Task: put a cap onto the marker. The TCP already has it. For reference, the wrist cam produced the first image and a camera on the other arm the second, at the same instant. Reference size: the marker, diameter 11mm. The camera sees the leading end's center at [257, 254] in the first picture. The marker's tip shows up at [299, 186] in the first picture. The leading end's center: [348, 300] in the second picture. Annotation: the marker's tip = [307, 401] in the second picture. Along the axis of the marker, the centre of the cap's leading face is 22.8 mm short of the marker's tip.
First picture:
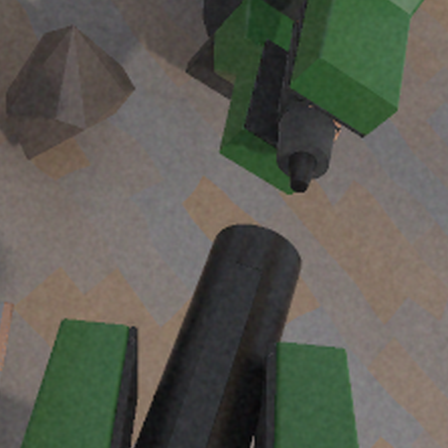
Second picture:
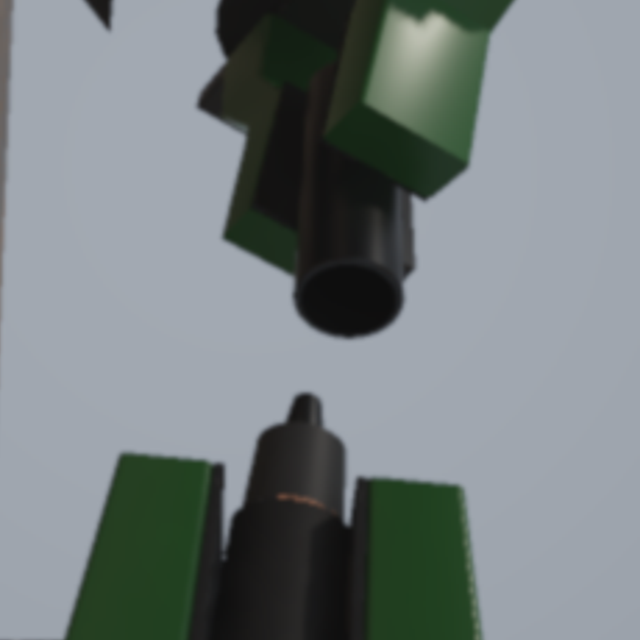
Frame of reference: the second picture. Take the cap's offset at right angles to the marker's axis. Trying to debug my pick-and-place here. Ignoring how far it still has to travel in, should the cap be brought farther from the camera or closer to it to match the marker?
Closer

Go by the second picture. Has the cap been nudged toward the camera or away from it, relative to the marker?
Away from it

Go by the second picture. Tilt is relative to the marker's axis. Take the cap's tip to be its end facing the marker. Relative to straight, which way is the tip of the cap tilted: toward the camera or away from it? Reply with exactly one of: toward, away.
toward

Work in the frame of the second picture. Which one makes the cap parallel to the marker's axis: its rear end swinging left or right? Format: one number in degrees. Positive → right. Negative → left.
3.5

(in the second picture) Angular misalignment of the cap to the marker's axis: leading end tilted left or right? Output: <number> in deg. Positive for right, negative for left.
3.5

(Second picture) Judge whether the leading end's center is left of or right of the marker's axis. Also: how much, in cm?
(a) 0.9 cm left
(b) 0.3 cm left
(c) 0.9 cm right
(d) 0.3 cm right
d

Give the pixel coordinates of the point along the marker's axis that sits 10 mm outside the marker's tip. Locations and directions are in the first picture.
[293, 227]

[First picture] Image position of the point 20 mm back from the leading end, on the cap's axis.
[222, 358]

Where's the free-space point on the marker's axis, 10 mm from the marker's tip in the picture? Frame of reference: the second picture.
[316, 333]

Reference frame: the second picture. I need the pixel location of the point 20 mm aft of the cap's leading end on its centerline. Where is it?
[349, 205]

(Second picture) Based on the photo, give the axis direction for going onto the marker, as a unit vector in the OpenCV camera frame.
[-0.14, 0.67, -0.73]

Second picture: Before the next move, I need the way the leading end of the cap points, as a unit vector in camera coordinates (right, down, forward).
[-0.07, 0.60, -0.80]

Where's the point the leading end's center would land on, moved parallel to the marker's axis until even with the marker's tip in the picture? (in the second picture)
[332, 446]

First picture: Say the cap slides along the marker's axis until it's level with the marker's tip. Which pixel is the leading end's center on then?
[275, 155]
